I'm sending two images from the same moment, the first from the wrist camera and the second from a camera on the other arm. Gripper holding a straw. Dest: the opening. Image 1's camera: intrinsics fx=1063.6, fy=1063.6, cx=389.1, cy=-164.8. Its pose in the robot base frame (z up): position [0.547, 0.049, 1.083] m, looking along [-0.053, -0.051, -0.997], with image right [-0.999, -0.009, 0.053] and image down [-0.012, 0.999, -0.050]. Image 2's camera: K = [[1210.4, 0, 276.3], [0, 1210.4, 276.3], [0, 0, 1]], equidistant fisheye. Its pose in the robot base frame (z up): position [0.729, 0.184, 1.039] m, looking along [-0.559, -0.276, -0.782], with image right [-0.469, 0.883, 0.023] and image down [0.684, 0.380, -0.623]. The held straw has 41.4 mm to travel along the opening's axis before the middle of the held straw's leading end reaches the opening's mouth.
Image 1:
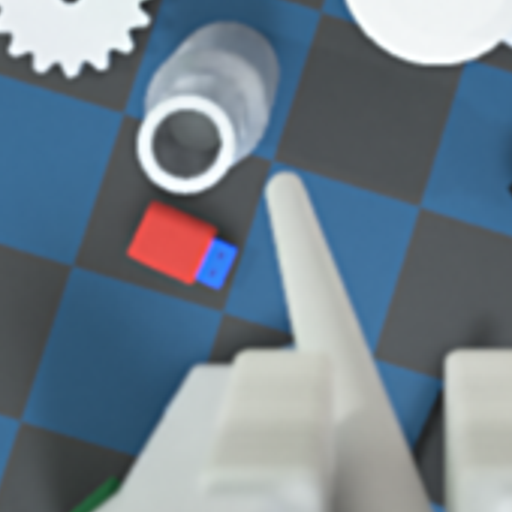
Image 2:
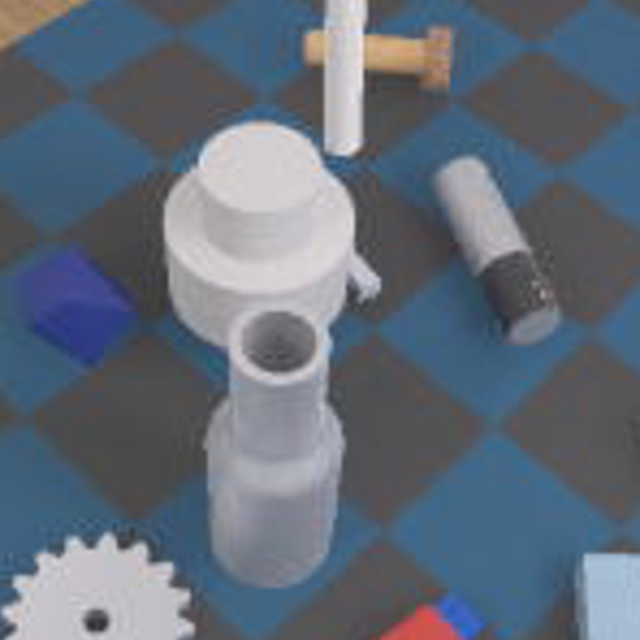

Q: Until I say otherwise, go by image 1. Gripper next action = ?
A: Tilt the straw's back end 6 degrees left and 5 degrees down in the image, pivoting on its tip. Move the straw 0.0265 m left. Then slide it straight in.
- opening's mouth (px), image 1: (186, 143)
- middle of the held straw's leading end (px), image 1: (285, 191)
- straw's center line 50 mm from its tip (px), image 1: (301, 246)
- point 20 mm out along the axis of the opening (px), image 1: (174, 164)
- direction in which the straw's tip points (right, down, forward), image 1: [-0.15, 0.14, 0.98]
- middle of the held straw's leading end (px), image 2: (342, 144)
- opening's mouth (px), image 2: (279, 341)
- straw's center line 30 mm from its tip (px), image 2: (344, 27)
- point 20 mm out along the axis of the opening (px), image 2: (281, 288)
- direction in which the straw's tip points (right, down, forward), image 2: [0.02, 0.72, 0.69]
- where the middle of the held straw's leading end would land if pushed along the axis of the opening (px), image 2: (331, 264)
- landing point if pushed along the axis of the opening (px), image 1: (292, 144)
